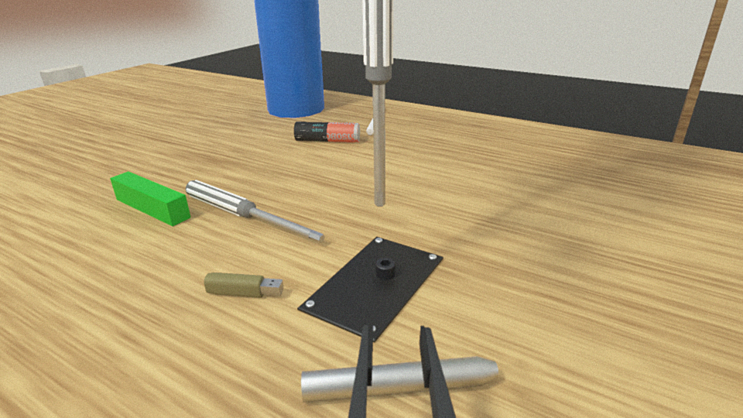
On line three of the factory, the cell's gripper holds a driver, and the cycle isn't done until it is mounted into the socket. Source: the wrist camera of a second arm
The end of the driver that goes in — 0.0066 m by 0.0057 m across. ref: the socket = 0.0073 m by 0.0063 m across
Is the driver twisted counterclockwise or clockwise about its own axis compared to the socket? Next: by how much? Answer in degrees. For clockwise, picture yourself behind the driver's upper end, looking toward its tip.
Can't tell exactly from this view: somewhere between 24° clockwise and 15° counterclockwise. A closer look or another angle would help.
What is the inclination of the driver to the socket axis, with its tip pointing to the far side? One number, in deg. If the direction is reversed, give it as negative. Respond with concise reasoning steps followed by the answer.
If it were straight, the driver would be seen about 62° from end-on
It's seen about 62° from end-on
Its upper end leans 62 - 62 = 0°
=> 0
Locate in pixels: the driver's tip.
(379, 204)
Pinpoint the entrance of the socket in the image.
(385, 263)
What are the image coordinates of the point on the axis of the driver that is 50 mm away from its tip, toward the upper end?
(379, 123)
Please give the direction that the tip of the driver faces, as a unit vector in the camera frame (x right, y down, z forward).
[0.02, 0.87, 0.49]
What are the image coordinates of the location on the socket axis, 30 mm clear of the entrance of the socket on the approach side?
(385, 222)
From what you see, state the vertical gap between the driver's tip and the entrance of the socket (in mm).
40.9 mm
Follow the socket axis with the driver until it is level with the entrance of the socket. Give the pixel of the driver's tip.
(380, 261)
